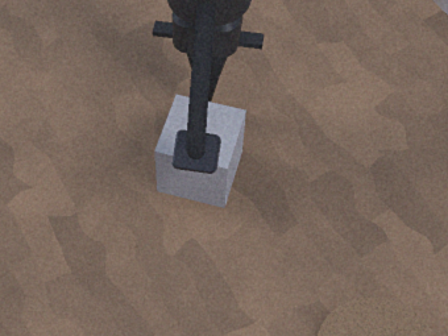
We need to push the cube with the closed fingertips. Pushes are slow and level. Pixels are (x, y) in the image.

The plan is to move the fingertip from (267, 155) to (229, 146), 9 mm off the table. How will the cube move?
It slides, and turns counterclockwise by about 25° (seen from above).
